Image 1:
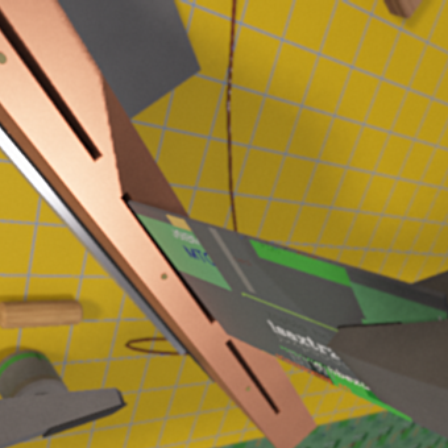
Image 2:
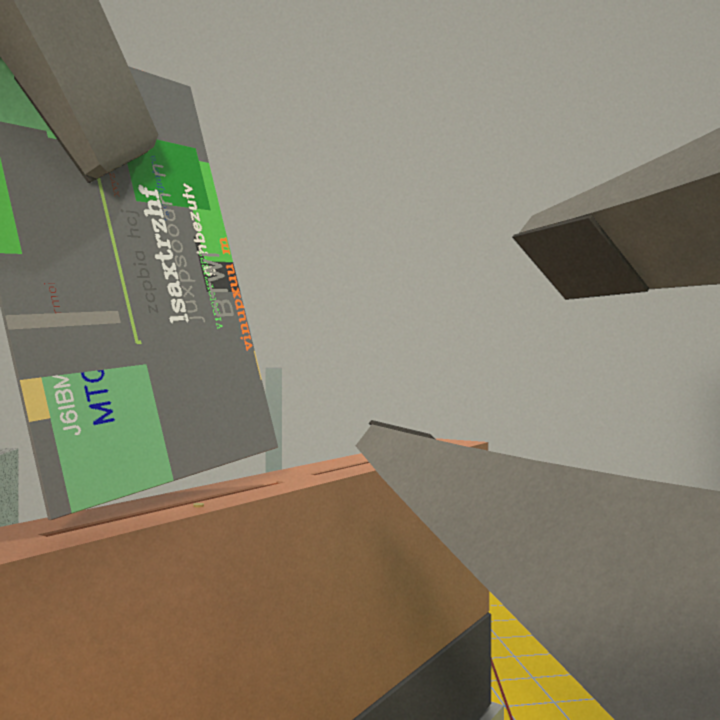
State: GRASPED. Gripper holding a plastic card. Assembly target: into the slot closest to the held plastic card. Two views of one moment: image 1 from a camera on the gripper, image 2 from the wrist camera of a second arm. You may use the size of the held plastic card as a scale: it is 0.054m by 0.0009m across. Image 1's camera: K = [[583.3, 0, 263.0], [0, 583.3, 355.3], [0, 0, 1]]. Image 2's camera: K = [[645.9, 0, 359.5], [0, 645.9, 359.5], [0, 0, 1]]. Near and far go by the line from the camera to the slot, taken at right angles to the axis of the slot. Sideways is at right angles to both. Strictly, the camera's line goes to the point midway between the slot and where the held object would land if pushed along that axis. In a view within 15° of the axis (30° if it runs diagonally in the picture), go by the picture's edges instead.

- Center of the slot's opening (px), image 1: (175, 267)
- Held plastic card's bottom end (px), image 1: (183, 275)
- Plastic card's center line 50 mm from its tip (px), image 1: (320, 330)
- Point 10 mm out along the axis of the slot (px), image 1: (193, 283)
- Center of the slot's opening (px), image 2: (183, 503)
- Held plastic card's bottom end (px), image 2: (184, 477)
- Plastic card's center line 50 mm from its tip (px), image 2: (124, 226)
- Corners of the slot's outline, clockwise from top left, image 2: (42, 533), (275, 481), (282, 482), (49, 535)
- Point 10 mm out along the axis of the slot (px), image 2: (183, 451)
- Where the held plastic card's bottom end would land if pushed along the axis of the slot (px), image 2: (184, 503)
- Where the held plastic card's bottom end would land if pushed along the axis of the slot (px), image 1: (175, 267)
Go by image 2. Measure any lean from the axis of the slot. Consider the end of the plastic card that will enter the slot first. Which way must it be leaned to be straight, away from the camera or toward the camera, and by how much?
Away from the camera, 6°
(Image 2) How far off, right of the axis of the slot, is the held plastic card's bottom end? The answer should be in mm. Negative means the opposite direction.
0.0
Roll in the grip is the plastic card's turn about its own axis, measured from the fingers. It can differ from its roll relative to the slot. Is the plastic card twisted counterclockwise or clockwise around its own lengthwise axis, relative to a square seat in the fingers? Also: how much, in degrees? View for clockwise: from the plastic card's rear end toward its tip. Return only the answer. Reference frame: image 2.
0 deg
